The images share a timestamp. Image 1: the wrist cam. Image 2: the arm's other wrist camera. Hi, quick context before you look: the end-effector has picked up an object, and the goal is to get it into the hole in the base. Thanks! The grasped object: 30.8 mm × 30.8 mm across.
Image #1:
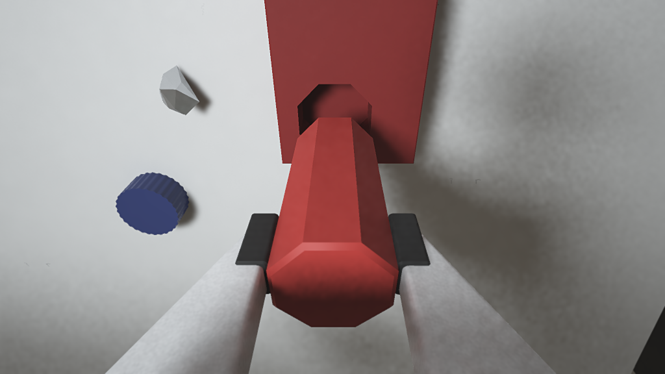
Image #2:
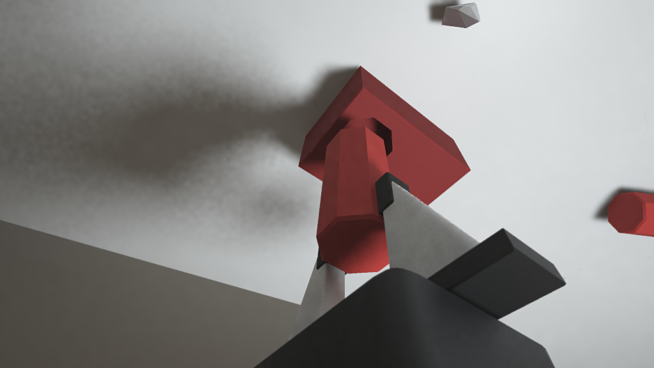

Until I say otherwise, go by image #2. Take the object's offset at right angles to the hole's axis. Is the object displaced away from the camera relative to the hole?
No

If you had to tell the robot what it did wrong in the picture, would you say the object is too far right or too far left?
I'd say it's too far left.

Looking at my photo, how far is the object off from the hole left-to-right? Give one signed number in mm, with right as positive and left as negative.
-5.1 mm

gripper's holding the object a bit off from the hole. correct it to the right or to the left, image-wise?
to the right
